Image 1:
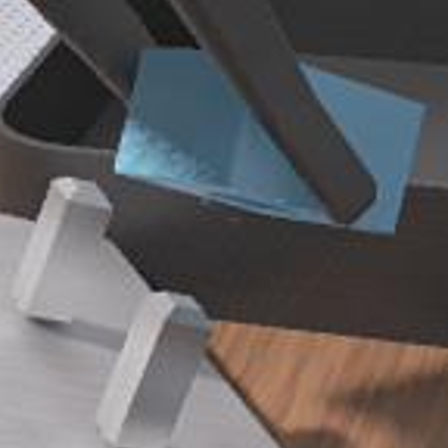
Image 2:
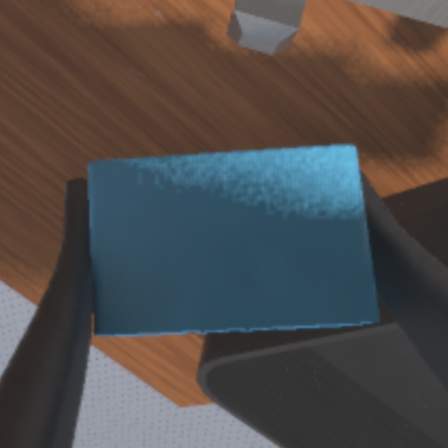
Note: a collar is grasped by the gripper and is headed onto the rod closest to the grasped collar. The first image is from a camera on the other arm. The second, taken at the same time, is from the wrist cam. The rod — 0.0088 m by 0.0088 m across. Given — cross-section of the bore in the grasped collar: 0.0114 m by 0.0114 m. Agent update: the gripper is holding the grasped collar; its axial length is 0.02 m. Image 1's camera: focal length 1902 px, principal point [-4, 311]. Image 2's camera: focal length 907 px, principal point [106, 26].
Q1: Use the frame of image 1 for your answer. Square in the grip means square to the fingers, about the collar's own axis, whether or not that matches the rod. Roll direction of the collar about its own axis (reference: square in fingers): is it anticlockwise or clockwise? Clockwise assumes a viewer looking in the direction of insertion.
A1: Anticlockwise
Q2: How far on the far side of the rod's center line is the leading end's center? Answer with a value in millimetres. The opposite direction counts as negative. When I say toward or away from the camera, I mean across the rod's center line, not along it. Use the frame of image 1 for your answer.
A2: 2.0
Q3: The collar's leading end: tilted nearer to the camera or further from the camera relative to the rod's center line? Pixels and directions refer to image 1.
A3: Nearer
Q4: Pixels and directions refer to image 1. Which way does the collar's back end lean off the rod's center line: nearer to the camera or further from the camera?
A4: Further
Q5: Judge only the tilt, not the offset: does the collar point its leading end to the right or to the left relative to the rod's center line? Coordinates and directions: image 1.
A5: Right
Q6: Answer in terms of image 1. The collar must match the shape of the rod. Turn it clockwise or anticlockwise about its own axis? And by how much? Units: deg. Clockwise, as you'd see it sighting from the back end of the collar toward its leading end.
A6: 6° clockwise
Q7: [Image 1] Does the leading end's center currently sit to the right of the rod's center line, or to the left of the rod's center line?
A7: Right
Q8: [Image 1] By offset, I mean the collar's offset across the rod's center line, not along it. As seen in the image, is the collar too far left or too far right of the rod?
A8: Too far right
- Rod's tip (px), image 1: [183, 301]
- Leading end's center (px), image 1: [250, 202]
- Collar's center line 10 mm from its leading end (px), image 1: [266, 138]
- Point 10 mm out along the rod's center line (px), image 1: [207, 243]
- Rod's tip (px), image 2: [257, 44]
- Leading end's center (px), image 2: [219, 175]
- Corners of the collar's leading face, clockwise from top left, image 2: [85, 160], [358, 142], [325, 186], [113, 199]
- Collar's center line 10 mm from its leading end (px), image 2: [225, 252]
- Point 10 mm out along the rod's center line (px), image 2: [239, 112]
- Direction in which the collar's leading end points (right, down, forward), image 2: [-0.04, -0.94, 0.33]
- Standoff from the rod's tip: 17.8 mm
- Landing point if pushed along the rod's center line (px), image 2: [251, 53]
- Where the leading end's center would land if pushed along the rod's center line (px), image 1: [207, 306]
